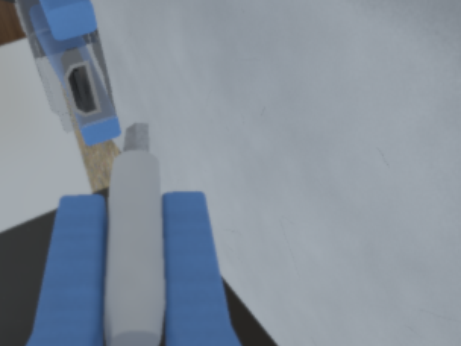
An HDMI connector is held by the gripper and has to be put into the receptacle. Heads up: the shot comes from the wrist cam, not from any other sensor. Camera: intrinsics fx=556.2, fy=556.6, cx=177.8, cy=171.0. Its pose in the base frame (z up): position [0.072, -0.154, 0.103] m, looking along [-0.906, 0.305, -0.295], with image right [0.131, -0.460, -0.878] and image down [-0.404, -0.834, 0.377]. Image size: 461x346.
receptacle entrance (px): [81, 90]
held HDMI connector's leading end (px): [133, 144]
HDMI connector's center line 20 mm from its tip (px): [133, 221]
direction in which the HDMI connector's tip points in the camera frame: [-0.05, -0.77, 0.64]
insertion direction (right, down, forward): [-0.34, -0.66, 0.67]
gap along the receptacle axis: 29.5 mm
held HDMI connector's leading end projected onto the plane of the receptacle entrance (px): [100, 70]
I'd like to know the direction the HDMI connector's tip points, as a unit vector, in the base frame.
[-0.28, 0.86, -0.43]
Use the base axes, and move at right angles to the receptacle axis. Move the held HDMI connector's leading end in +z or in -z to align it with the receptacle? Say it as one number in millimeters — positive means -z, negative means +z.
-5.5
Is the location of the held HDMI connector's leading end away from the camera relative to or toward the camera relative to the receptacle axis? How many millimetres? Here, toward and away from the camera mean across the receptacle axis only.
3.5 mm toward
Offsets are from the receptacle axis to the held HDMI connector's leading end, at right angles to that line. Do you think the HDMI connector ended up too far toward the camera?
Yes
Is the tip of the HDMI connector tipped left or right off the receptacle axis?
right
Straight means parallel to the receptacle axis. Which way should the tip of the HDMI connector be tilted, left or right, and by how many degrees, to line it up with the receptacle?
Left, 18 degrees
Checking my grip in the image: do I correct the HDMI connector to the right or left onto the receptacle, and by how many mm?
Left, 6.2 mm
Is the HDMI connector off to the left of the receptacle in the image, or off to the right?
It's off to the right.
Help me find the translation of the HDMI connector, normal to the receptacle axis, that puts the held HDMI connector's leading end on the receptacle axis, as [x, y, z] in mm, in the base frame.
[-4.5, -1.0, 5.5]
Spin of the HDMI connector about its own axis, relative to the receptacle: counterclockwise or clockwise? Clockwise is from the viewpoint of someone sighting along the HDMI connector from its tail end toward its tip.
clockwise
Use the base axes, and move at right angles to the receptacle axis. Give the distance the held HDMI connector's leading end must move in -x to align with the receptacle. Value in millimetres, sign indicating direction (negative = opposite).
4.5
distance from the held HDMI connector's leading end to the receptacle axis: 7.2 mm
